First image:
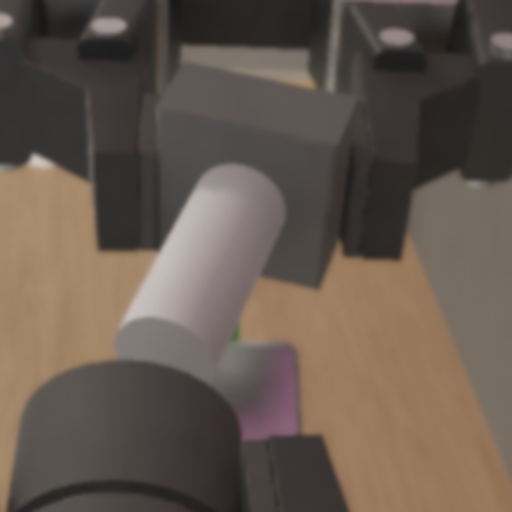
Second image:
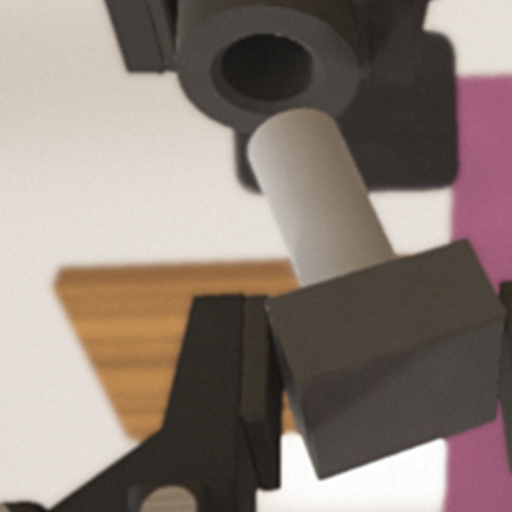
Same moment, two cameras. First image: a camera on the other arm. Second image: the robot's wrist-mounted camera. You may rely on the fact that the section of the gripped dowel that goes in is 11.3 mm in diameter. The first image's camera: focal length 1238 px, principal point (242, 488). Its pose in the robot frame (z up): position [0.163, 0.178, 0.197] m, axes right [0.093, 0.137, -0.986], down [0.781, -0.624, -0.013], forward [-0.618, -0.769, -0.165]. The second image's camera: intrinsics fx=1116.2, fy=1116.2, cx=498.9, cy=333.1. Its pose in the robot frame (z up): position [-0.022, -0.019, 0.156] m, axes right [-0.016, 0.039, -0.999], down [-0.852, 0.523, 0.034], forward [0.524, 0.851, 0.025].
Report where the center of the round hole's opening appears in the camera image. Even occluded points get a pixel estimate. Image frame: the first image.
(131, 438)
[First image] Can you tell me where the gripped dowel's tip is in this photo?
(163, 358)
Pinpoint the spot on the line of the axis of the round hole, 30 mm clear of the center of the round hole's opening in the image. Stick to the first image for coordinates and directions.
(146, 246)
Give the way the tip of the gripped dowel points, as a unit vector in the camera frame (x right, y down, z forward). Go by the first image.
[-0.29, 0.72, -0.63]
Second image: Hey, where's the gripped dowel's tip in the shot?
(293, 143)
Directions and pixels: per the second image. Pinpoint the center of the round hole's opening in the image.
(268, 75)
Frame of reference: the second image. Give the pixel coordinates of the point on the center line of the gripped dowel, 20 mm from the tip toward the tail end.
(347, 266)
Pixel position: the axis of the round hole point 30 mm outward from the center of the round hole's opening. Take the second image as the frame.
(269, 269)
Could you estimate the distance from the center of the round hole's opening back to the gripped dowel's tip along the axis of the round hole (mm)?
11
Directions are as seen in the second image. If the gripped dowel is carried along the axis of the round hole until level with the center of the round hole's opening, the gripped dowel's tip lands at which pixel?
(292, 79)
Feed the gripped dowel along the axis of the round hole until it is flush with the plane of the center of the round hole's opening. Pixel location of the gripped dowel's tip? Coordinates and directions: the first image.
(159, 433)
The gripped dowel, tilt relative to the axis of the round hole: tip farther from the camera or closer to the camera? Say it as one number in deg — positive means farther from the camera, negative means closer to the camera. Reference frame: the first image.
0
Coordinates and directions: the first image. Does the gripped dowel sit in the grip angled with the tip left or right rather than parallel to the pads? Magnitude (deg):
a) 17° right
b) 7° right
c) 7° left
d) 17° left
d
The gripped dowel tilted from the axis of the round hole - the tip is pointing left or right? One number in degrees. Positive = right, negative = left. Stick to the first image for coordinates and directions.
-17
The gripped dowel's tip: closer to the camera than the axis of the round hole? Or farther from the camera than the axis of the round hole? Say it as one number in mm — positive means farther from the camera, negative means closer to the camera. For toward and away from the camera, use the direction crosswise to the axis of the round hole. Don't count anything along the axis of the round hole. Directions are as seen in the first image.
-1
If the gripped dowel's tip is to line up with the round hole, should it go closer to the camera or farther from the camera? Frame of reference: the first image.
farther
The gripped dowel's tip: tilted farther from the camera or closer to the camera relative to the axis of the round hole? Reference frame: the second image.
farther
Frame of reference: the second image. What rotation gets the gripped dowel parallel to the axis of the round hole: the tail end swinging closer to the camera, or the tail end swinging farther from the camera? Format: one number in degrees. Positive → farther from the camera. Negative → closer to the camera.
3
